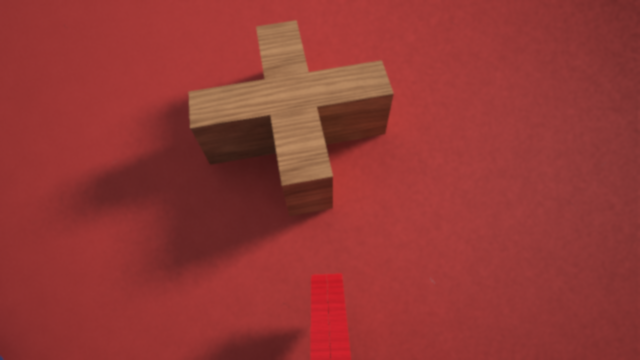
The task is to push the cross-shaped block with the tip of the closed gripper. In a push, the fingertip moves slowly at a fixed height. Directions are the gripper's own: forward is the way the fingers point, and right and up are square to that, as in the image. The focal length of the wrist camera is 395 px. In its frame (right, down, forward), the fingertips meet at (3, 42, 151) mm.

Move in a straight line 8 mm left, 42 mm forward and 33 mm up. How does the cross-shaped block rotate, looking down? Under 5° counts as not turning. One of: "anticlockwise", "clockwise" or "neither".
neither
